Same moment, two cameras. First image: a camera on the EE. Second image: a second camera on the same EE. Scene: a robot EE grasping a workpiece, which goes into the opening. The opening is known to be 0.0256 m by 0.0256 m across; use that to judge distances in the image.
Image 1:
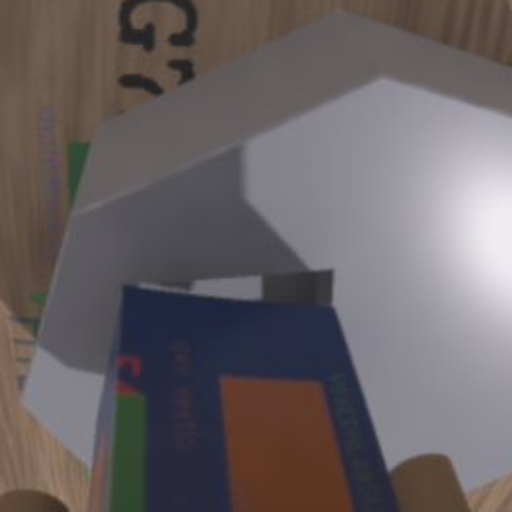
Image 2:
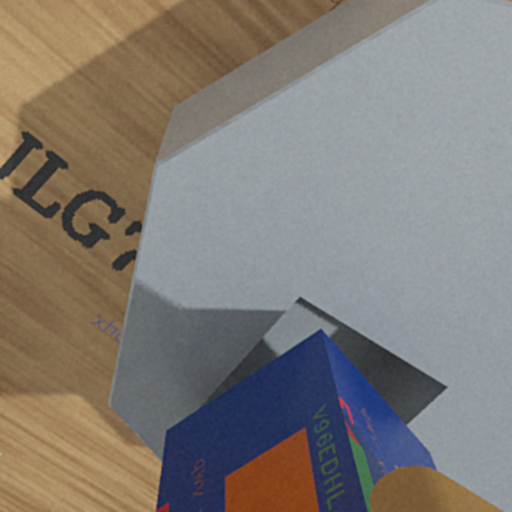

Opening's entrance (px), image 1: (231, 350)
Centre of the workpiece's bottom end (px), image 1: (208, 371)
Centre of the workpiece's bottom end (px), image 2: (299, 441)
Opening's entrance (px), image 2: (316, 404)
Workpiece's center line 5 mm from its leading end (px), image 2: (304, 474)
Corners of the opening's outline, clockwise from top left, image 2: (299, 296), (448, 387), (330, 495), (187, 420)
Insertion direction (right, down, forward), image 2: [0.00, -0.35, 0.94]
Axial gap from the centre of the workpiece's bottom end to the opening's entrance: 4.5 mm
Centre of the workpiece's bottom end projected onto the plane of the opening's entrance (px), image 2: (296, 413)
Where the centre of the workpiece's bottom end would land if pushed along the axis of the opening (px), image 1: (208, 345)

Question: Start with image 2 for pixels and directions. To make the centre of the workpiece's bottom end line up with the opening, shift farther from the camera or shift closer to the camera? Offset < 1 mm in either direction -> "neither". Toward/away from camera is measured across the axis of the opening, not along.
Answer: Closer

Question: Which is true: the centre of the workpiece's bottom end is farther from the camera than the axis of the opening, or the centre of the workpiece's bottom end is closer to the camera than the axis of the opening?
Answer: Farther

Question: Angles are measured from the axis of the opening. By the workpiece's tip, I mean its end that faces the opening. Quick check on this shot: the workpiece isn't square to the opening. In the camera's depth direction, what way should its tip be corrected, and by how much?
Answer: Toward the camera, 3°

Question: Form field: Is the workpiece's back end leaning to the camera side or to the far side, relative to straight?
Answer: The back end leans 3° to the camera side.

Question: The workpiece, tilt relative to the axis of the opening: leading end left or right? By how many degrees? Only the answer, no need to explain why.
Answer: 1 deg left

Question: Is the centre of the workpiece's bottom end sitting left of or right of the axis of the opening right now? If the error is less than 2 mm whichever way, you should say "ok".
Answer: Left

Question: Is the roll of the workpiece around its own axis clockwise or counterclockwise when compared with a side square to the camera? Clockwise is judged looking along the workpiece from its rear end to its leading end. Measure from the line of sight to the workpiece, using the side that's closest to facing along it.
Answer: Counterclockwise

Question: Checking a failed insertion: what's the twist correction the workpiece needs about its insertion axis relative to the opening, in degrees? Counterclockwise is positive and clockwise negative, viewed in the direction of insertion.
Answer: 16°

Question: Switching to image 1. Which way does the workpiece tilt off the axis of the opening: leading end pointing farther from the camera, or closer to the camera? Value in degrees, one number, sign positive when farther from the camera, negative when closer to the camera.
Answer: +1
